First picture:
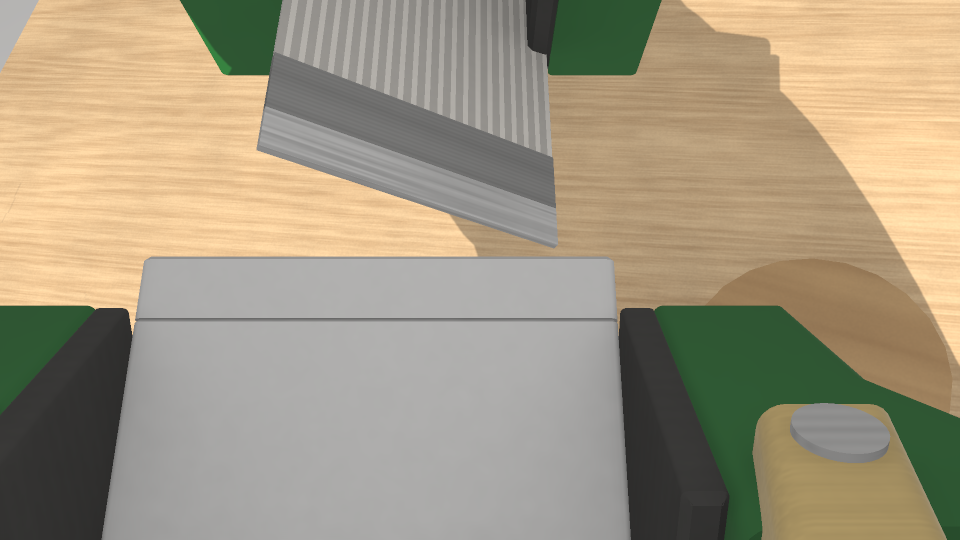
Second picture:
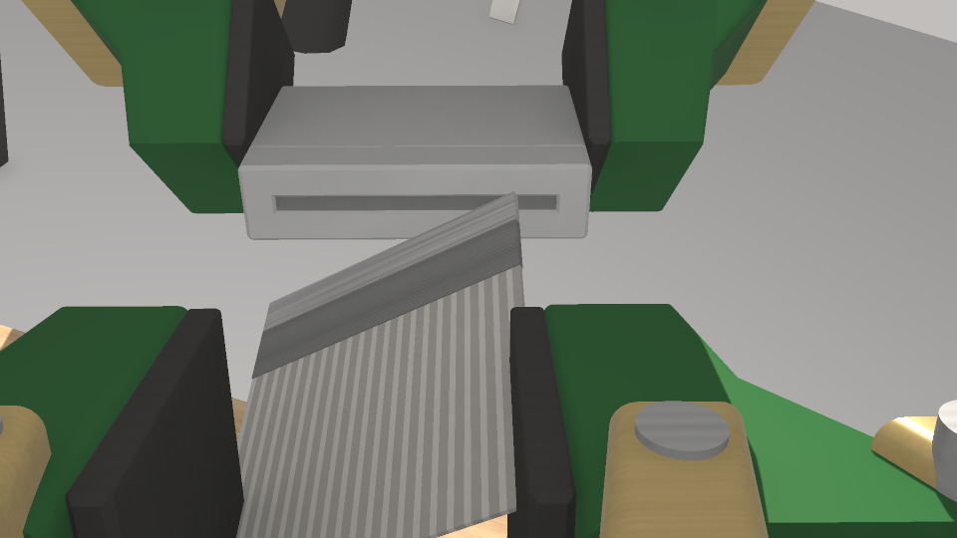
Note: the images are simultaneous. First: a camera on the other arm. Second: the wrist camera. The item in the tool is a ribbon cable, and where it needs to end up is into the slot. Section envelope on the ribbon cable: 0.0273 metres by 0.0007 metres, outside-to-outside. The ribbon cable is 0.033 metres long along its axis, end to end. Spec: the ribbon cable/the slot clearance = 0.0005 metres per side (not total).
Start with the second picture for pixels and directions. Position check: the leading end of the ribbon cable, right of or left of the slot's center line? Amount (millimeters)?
2.1 mm left
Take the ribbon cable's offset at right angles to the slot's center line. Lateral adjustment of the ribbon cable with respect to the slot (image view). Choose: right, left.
Right
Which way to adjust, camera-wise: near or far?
Near.
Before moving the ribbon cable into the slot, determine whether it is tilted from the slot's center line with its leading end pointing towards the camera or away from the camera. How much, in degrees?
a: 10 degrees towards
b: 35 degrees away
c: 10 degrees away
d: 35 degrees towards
a
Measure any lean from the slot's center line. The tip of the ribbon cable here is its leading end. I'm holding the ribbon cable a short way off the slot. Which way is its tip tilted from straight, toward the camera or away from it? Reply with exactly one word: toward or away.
toward
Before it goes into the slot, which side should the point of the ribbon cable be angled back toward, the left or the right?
It should be angled back toward the right.
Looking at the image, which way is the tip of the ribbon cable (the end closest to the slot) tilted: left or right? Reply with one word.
left
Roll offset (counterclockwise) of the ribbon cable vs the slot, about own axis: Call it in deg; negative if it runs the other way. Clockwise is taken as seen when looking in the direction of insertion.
+29
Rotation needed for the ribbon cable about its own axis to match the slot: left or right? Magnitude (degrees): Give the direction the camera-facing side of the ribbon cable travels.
29 degrees right
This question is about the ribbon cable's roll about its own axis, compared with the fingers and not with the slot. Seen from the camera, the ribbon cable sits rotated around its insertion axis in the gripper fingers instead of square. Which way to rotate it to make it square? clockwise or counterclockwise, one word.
clockwise
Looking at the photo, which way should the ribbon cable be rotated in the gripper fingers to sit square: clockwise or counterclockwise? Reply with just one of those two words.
clockwise
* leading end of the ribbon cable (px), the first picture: [417, 200]
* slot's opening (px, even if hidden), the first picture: [384, 275]
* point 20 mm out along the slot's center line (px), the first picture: [393, 61]
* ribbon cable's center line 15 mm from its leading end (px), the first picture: [423, 70]
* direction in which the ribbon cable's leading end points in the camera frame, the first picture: [0.00, 0.84, -0.54]
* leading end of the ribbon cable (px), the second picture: [387, 252]
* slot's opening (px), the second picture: [416, 204]
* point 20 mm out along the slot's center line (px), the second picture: [404, 313]
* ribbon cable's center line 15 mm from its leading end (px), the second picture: [375, 369]
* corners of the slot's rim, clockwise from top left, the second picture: [274, 197], [557, 196], [556, 211], [276, 212]
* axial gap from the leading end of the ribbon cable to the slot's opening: 7.2 mm
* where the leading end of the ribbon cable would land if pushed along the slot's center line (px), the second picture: [393, 217]
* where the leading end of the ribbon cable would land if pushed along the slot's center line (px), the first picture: [415, 282]
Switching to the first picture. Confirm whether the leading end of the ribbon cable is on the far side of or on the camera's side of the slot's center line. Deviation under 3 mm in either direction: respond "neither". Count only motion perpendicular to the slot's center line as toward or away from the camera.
neither
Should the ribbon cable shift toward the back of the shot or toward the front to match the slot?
Toward the front
